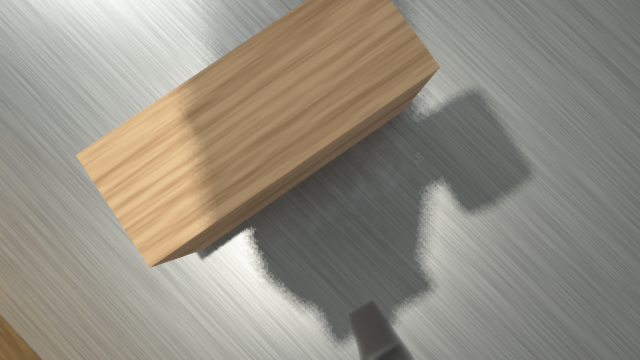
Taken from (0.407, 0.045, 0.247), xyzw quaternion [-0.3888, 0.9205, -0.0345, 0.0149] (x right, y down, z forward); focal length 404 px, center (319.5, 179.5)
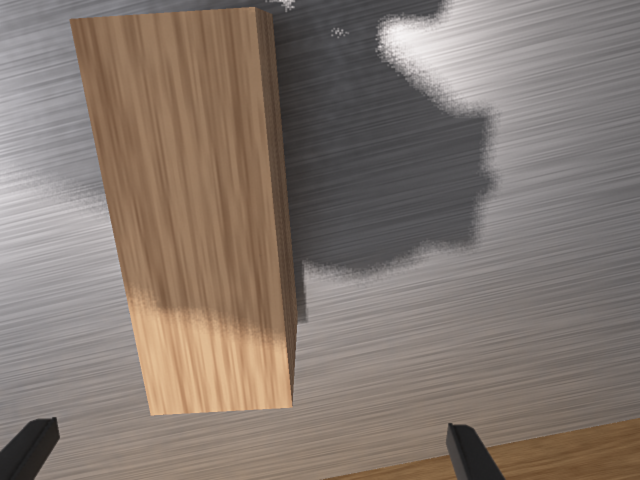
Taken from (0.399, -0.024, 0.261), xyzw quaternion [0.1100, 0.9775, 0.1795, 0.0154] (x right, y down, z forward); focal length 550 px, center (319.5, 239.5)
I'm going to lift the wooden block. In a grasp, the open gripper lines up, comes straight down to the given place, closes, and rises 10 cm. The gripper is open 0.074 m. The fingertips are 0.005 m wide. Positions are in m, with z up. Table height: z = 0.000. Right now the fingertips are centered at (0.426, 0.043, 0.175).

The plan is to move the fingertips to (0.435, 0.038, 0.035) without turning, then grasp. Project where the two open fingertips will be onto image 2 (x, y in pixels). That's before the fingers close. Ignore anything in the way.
(176, 200) and (349, 204)

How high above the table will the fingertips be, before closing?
0.035 m

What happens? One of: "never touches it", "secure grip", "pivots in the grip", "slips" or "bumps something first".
bumps something first
